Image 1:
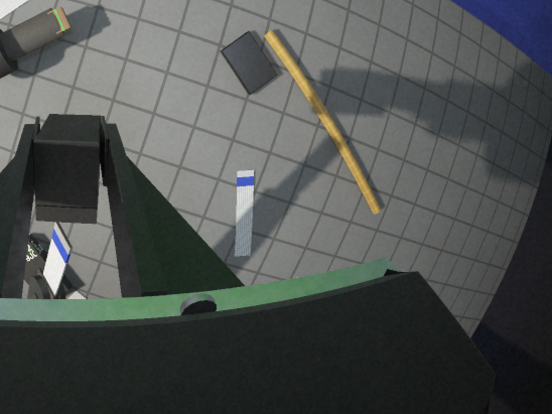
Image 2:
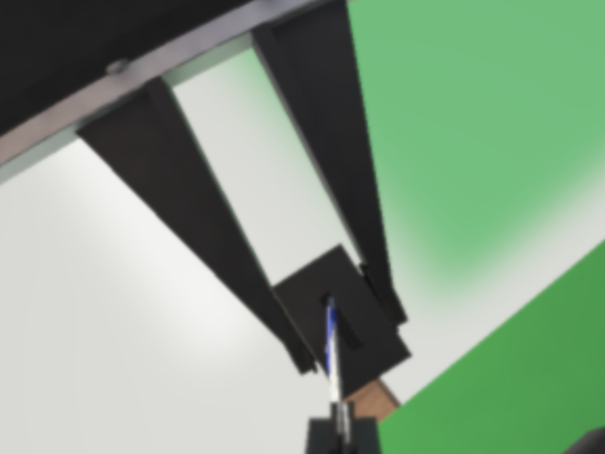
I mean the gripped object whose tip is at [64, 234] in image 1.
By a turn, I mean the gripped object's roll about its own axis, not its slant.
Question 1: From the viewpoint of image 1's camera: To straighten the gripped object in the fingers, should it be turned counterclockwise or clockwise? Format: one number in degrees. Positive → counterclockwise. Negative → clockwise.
-2
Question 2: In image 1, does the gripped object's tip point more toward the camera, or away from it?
toward
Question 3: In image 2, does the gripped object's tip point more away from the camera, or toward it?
away
